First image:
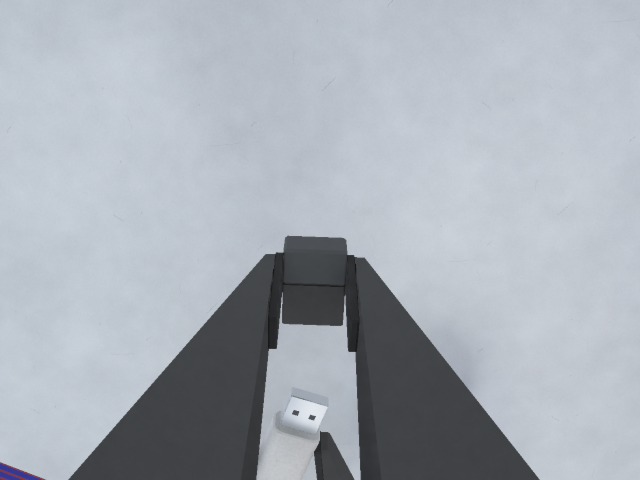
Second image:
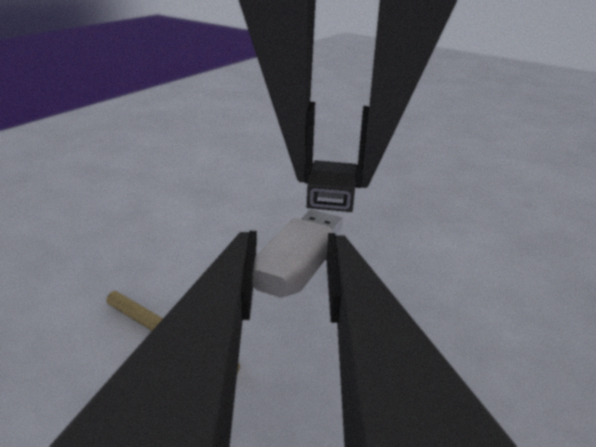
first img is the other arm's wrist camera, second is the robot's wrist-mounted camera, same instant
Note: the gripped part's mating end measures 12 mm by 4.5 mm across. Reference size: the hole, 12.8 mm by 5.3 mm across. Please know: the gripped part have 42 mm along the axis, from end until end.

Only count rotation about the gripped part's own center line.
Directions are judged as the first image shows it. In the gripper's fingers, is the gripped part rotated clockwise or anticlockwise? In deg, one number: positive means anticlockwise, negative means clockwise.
0

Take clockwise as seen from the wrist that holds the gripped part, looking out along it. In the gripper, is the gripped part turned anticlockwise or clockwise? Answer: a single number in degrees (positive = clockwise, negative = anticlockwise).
0

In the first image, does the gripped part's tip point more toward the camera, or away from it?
toward
